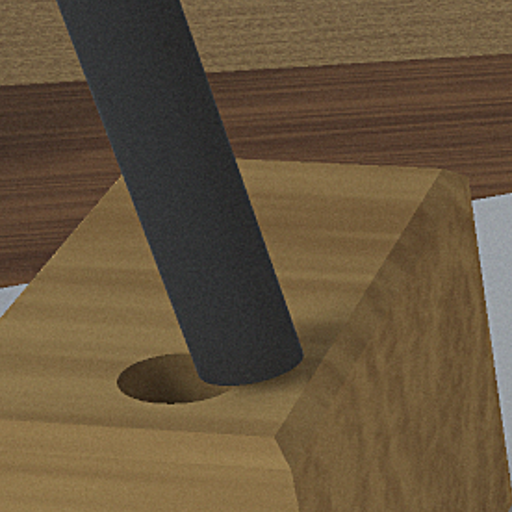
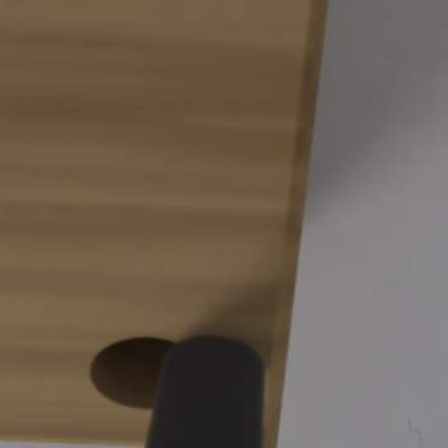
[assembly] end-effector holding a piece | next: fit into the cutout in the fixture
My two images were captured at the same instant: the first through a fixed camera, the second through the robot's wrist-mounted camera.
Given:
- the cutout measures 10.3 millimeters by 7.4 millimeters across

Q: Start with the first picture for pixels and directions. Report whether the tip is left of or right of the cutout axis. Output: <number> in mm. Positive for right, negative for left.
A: 5.8
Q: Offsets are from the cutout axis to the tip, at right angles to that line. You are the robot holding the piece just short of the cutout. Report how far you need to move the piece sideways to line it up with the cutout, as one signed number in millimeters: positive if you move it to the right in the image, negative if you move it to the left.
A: -5.8 mm
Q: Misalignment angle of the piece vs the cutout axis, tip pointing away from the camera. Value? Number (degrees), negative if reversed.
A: -3
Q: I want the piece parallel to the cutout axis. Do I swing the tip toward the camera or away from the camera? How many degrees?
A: Away, 3 degrees
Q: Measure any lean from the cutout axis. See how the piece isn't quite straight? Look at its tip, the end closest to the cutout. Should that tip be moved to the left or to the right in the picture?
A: Left
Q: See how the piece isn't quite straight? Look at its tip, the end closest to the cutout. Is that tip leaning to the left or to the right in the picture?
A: Right
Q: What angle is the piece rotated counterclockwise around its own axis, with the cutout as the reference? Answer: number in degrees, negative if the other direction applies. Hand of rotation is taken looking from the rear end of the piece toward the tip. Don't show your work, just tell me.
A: 3
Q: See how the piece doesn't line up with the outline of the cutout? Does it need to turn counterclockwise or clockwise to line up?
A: clockwise
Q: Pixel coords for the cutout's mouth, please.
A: (179,378)
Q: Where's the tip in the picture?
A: (251,364)
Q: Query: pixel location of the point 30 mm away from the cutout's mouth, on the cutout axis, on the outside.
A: (106,48)
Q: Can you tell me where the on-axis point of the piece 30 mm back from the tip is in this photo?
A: (131,36)
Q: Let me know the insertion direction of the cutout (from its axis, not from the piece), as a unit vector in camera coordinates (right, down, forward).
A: [0.03, 0.85, 0.52]
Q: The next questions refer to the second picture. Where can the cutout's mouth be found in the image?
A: (147,373)
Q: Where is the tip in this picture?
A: (213,366)
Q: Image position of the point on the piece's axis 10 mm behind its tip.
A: (205,434)
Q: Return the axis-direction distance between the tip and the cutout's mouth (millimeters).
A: 0.8 mm
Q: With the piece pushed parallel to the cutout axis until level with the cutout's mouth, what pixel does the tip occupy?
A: (212,361)
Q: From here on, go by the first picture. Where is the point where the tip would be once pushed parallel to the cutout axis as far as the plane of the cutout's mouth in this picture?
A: (252,372)
